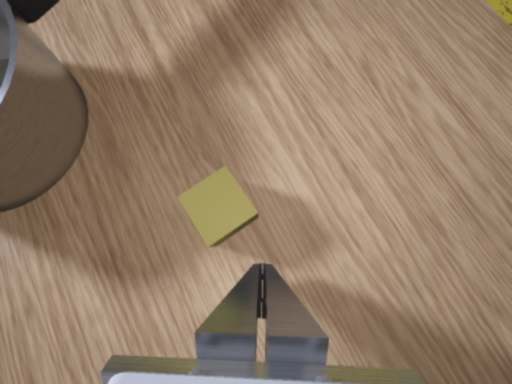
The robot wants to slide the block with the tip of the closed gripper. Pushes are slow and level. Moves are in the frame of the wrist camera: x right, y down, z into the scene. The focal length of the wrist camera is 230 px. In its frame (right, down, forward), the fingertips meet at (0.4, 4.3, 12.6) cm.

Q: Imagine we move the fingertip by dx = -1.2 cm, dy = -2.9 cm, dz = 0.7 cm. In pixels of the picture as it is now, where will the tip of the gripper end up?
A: (241, 215)

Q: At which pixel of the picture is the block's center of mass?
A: (221, 208)

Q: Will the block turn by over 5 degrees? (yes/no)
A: yes

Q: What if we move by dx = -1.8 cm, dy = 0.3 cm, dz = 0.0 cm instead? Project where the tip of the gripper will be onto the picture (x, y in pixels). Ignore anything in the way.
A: (230, 275)

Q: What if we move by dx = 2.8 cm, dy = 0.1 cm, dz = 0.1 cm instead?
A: (314, 272)

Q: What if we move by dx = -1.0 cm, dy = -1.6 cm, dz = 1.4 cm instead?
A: (246, 237)
